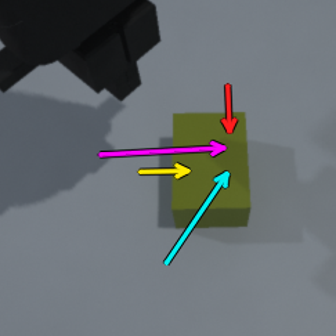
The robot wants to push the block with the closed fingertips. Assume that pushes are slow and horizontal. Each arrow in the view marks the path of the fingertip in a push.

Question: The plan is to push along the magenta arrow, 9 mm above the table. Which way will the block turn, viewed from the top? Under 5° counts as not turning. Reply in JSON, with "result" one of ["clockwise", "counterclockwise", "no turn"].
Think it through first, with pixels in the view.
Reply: The push goes from [100, 154] to [223, 147].
In the view, it goes mostly right.
The center of mass is at [210, 170]. Projected to the push's height, it's at [210, 175].
The push's line passes above the center of mass.
Pushing right, above the center of mass, turns it clockwise.
Answer: {"result": "clockwise"}
